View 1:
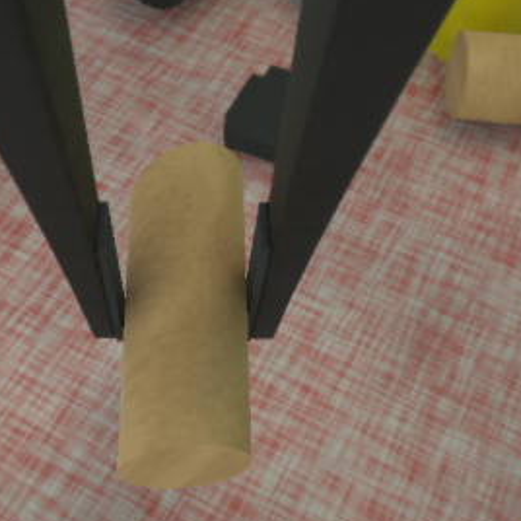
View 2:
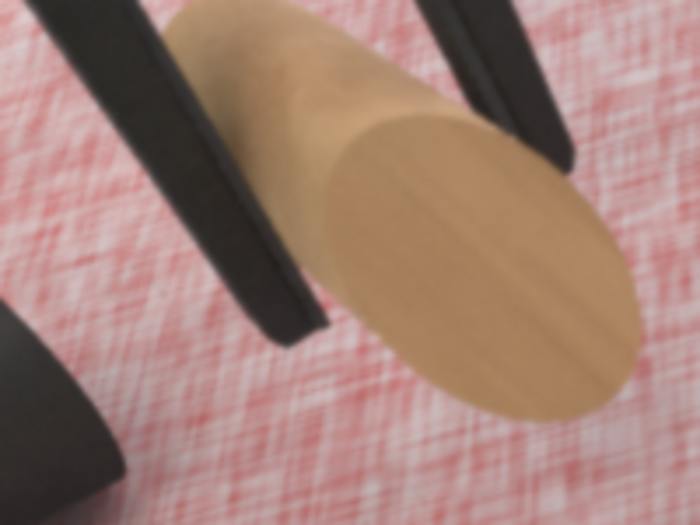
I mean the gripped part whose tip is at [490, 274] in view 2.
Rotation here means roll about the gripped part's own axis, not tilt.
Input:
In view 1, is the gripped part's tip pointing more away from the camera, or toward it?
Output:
away
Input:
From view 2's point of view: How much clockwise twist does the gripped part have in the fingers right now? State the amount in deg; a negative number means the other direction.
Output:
-18
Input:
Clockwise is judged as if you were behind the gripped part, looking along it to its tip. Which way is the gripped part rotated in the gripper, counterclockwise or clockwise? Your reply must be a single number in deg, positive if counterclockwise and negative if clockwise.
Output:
-18
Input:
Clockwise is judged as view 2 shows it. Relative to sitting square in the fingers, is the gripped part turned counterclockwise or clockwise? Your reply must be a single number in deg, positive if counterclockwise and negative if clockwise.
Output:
18
